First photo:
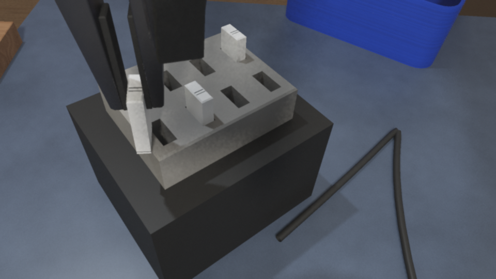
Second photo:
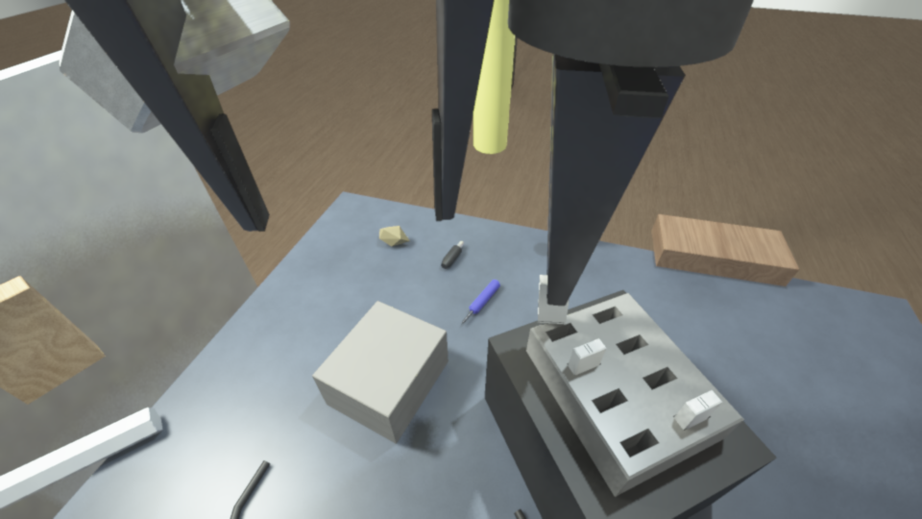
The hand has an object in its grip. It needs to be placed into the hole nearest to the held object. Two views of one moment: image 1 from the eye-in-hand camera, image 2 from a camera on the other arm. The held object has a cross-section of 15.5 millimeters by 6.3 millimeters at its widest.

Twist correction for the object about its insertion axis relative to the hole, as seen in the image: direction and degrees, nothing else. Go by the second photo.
counterclockwise 30°
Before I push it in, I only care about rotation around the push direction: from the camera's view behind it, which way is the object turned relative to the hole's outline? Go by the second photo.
Clockwise
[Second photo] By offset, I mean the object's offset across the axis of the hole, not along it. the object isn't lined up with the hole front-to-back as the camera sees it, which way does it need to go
forward, toward the camera
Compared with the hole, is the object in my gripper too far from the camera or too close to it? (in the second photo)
It's too far from the camera.
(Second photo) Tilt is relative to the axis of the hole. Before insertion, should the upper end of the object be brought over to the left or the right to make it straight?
right
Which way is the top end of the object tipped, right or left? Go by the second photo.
It's tipped left.
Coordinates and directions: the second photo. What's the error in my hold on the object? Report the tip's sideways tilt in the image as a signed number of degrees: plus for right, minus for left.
4°
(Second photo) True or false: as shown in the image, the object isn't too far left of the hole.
False
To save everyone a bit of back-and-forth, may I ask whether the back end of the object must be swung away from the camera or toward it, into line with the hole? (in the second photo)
Away
